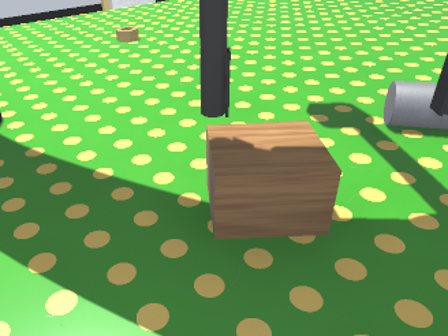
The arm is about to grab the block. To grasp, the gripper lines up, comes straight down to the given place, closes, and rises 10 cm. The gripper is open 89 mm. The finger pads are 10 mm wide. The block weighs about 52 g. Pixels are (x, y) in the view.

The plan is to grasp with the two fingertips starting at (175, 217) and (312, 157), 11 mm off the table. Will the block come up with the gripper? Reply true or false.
true
